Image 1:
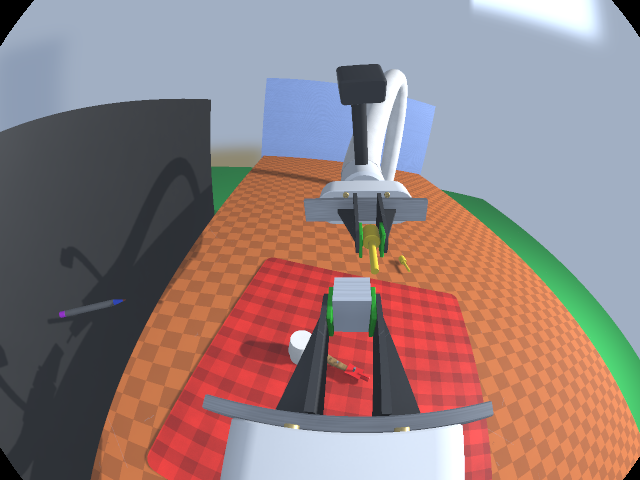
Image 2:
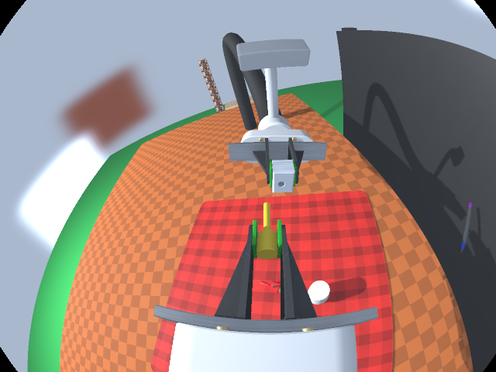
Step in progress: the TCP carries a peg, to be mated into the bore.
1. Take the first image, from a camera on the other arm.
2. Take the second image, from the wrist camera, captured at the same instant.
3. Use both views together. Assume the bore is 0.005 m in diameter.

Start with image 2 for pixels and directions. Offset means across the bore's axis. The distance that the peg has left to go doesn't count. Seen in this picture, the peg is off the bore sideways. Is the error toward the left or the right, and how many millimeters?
Toward the left, 11.2 mm

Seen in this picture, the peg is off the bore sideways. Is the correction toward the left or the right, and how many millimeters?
Toward the right, 11.2 mm

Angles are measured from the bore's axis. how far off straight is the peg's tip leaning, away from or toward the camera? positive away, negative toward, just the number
+5°

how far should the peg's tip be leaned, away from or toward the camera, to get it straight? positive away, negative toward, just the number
-5°
